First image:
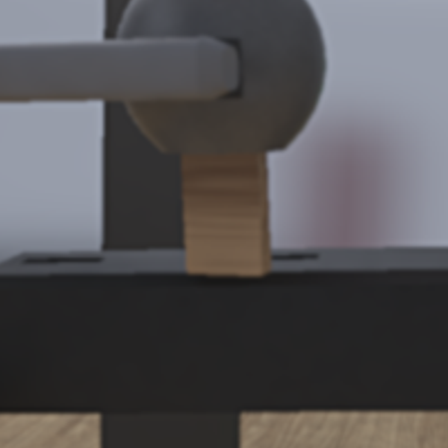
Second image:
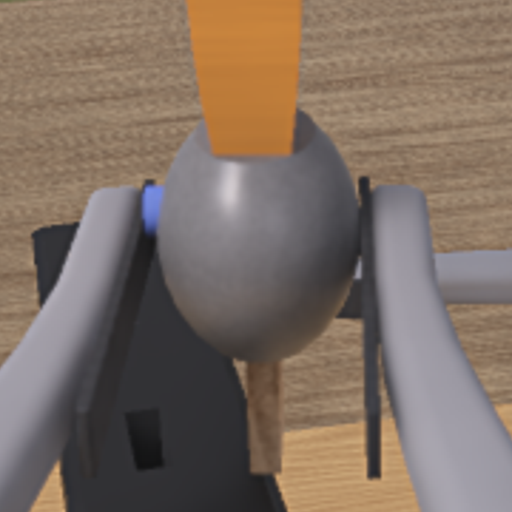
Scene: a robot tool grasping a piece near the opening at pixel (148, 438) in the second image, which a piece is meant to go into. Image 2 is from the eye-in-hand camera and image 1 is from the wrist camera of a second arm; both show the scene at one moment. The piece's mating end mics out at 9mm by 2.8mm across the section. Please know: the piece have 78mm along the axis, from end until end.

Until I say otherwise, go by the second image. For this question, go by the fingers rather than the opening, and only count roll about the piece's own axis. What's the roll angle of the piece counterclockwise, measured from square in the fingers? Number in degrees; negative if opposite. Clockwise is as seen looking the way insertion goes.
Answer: 0
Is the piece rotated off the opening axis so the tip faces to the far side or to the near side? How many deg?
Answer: 0°
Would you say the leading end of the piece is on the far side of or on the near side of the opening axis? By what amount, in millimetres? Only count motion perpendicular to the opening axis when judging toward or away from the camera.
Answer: near side, 3 mm
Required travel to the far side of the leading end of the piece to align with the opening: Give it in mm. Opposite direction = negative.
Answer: 3
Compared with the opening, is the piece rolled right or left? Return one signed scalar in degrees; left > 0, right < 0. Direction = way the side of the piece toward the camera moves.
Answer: 15
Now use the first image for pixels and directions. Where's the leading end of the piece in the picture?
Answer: (229, 272)
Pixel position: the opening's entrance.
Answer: (278, 257)
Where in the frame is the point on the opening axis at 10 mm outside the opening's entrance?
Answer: (275, 173)
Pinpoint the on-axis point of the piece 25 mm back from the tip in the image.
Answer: (219, 41)
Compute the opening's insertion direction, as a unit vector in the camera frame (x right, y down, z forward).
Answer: [0.02, 0.99, 0.17]
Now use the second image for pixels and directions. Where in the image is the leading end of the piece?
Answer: (268, 445)
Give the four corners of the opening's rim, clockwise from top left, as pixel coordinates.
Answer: (124, 412), (159, 407), (173, 465), (136, 471)
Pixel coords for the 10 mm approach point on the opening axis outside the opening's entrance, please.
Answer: (141, 348)
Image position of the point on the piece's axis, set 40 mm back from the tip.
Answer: (251, 48)
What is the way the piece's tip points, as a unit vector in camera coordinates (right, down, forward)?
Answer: [0.05, 0.94, 0.34]
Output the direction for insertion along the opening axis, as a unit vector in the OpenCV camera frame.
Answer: [0.05, 0.94, 0.34]
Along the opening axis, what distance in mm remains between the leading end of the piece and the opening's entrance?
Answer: 0 mm
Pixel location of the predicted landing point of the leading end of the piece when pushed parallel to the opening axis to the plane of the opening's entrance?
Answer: (268, 446)
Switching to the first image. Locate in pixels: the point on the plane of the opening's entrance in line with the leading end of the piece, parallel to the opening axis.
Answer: (229, 273)
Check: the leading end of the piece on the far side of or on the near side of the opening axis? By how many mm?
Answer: near side, 10 mm
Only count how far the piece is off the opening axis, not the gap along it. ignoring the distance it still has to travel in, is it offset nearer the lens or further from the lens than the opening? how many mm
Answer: nearer the lens, 10 mm
